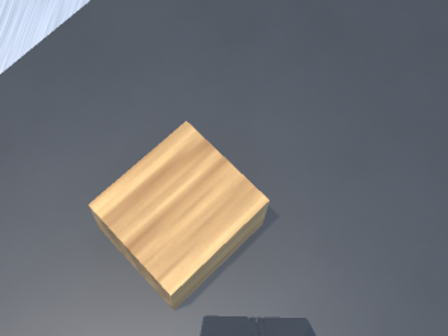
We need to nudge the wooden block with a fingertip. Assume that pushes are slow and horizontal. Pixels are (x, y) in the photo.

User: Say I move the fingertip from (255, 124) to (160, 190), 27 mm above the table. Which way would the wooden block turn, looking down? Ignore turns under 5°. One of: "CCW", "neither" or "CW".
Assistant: CCW

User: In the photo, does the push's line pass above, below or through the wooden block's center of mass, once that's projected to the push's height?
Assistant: Above it

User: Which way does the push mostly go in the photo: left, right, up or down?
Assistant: left
